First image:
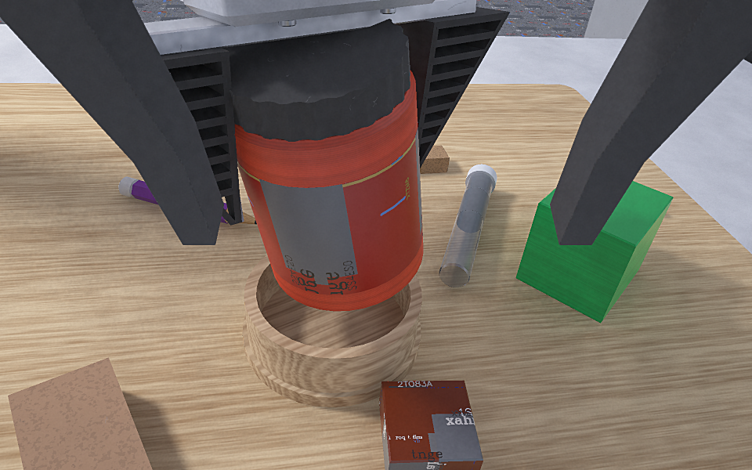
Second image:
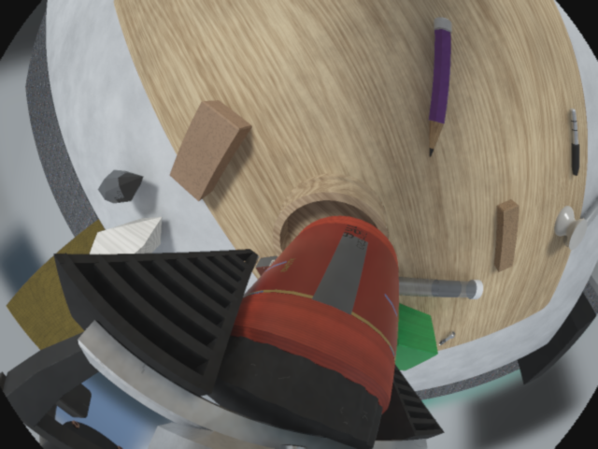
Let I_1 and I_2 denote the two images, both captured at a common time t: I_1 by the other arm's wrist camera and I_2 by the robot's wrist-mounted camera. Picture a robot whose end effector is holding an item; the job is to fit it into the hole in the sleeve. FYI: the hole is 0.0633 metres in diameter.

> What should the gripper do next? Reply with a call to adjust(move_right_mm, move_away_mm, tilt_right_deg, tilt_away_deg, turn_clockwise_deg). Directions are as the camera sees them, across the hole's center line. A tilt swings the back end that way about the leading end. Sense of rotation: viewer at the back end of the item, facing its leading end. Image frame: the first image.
adjust(-4.9, -8.2, 10, 7, 0)
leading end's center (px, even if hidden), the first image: (348, 253)
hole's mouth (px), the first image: (334, 289)
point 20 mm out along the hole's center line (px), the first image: (335, 251)
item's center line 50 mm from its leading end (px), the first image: (329, 155)
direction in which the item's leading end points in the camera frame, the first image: [0.09, 0.70, 0.71]
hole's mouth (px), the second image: (329, 247)
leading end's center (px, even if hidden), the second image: (343, 266)
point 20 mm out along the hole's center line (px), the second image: (325, 270)
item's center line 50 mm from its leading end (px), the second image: (315, 334)
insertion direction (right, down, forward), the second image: [0.22, -0.51, 0.83]
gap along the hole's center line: 12 mm
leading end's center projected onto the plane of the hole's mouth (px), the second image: (344, 252)
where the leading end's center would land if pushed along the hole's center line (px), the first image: (346, 276)
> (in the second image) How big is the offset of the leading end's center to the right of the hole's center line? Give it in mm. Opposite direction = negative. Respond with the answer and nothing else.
9
